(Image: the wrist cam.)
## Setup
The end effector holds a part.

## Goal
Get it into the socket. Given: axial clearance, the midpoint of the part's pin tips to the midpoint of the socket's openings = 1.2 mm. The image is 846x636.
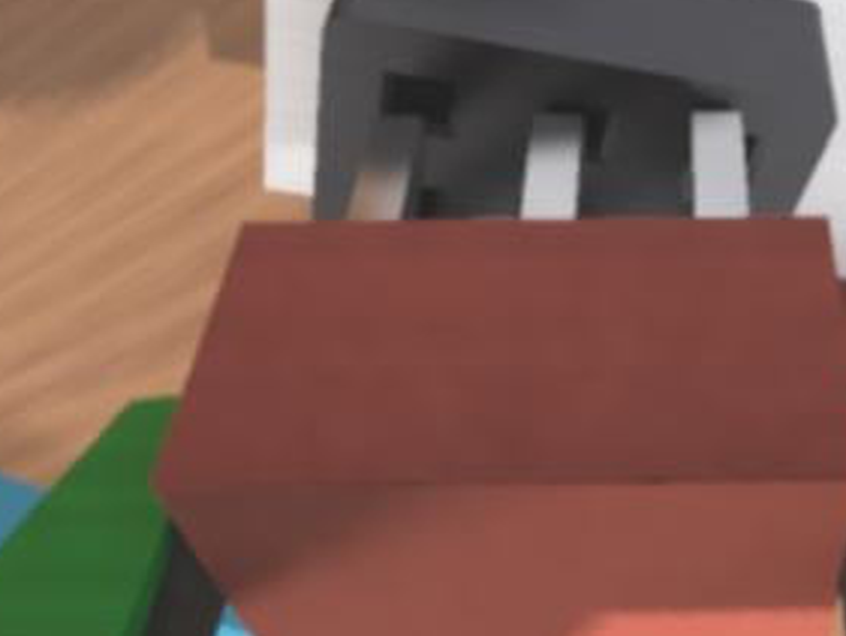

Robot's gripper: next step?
Roll the part 15° clockwise, as seen from its tail end. Shift the part 1 mm away from the camera. Then guide it straight in.
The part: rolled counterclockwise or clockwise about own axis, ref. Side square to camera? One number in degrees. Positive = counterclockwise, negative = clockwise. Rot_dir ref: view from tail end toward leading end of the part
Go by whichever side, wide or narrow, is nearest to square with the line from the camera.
7
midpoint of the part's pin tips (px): (565, 184)
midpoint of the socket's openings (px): (562, 183)
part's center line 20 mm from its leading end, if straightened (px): (546, 405)
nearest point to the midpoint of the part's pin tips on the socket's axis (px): (561, 194)
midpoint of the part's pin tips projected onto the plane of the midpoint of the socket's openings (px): (566, 173)
